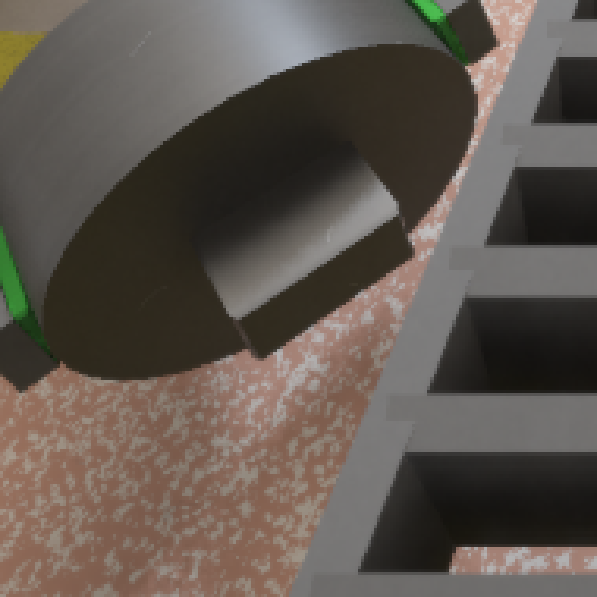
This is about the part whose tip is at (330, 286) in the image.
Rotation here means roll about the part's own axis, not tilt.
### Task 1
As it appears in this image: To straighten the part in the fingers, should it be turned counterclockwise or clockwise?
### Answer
counterclockwise
